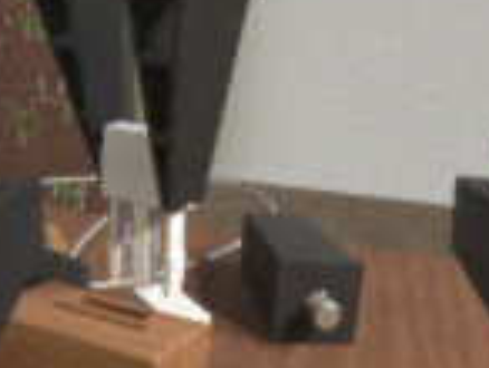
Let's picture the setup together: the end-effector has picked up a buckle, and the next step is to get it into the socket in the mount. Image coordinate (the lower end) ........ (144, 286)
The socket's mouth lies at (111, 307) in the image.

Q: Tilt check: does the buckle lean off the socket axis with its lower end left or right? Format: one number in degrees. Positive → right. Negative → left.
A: 2
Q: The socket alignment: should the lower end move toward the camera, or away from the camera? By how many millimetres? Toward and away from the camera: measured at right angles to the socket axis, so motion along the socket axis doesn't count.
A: Unclear from this view: probably between 20 mm toward and 8 mm toward. A closer look or another angle would help.
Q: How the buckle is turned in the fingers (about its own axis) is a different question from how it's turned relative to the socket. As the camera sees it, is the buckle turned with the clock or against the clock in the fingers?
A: against
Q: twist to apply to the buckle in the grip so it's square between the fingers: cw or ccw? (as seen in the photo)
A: cw
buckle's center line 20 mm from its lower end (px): (146, 223)
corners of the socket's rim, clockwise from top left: (68, 300), (82, 294), (154, 314), (142, 321)
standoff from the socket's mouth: 2 mm
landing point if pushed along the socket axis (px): (144, 292)
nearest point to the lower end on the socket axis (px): (111, 300)
